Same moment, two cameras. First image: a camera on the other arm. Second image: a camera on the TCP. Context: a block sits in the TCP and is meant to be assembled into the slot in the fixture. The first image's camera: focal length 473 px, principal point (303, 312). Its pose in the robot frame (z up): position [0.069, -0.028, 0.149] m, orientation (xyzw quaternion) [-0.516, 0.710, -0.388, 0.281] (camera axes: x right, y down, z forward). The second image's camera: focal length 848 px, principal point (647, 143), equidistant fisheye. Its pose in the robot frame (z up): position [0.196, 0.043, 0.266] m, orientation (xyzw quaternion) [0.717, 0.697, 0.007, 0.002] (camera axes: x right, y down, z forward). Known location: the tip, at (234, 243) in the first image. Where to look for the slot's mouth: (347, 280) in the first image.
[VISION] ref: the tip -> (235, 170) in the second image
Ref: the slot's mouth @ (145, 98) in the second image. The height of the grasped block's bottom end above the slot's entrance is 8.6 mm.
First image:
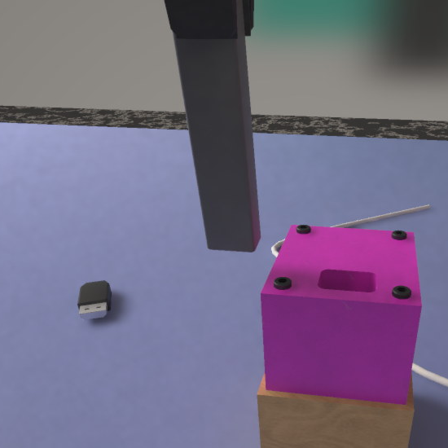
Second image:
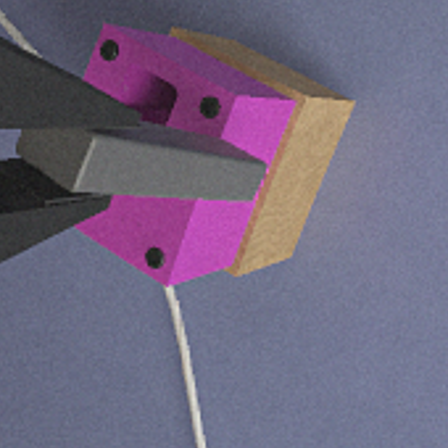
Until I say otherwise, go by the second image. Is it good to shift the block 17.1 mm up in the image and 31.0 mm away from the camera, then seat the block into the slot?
No. Tilt the block's tail end 5.6° down in the image and 2.5° away from the camera, pivoting on its tip. Then make that move, and slide it straight in.
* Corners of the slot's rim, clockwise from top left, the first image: (321, 268), (377, 272), (376, 293), (316, 288)
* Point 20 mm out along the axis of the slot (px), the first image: (351, 217)
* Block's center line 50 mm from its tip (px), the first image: (213, 62)
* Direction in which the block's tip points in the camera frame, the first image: [0.01, 0.78, 0.63]
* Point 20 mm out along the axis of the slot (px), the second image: (100, 95)
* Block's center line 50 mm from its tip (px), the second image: (121, 153)
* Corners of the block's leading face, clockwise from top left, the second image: (219, 139), (267, 165), (251, 201), (204, 174)
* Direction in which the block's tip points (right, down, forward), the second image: [-0.05, 0.08, 1.00]
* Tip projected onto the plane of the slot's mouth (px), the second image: (251, 168)
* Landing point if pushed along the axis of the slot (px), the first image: (236, 268)

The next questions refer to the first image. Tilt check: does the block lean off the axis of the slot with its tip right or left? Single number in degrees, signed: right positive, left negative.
1.0
